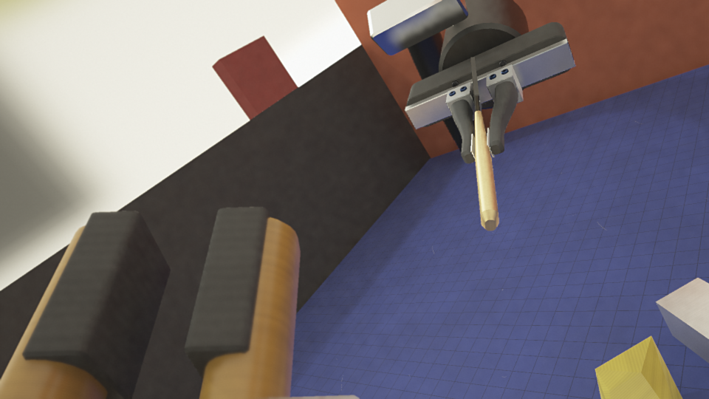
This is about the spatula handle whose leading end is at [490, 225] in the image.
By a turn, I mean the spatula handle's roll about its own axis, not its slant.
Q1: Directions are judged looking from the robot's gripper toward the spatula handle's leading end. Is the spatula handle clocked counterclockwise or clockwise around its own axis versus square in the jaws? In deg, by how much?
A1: Counterclockwise, 19°
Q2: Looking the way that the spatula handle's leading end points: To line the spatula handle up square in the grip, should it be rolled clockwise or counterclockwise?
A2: Clockwise
